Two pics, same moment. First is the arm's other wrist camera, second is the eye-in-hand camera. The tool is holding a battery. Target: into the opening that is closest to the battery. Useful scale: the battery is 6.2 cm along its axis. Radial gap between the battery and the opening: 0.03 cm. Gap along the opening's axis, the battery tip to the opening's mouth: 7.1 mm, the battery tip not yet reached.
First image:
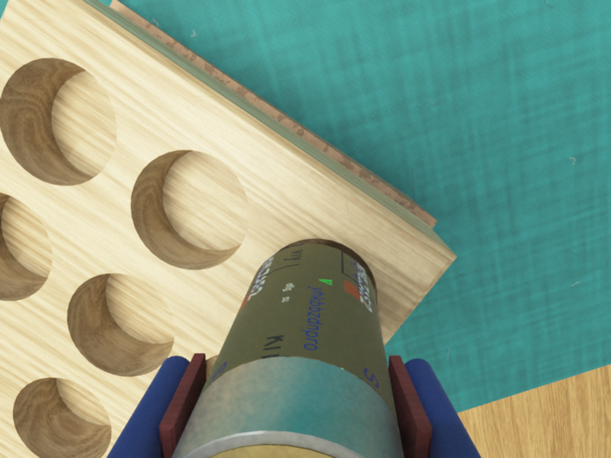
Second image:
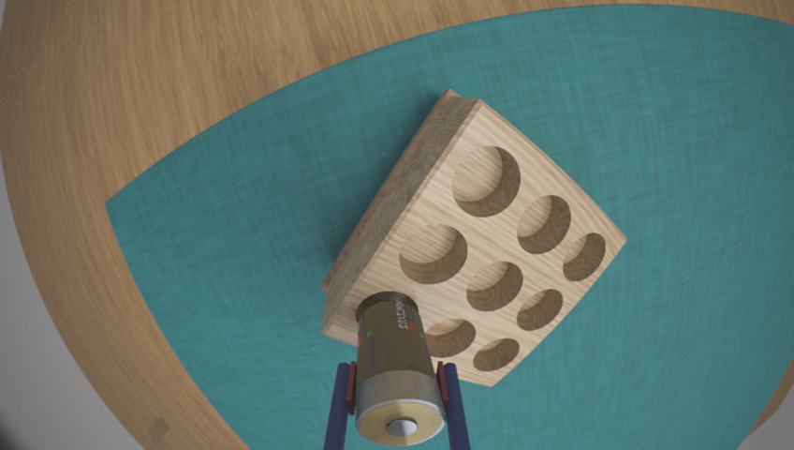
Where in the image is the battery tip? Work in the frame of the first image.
(311, 301)

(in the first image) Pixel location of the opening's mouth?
(316, 296)

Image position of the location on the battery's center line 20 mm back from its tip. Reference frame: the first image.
(306, 346)

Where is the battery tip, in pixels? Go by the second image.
(390, 326)

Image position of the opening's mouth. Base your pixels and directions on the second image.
(387, 316)

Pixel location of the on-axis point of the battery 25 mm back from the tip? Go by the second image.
(393, 360)

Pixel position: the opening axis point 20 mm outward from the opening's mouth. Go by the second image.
(390, 343)

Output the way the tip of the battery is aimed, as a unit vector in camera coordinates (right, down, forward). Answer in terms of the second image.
[-0.08, -0.33, 0.94]

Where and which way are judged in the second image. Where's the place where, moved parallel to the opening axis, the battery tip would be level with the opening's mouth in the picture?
(389, 317)

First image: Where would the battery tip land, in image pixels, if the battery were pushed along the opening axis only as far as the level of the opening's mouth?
(313, 291)

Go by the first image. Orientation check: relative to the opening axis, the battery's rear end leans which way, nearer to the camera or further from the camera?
Further

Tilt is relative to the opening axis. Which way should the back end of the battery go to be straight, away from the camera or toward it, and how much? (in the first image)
Toward the camera, 5 degrees.

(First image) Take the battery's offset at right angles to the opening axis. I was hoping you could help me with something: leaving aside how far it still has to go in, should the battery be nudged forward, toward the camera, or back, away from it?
back

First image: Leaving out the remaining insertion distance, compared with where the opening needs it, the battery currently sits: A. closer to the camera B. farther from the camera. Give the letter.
A

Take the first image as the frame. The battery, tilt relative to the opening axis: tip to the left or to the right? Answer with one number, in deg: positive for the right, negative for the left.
-2

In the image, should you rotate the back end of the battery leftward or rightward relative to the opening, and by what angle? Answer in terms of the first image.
Leftward, 2°

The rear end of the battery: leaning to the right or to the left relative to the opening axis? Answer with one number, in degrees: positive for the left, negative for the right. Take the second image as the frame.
1
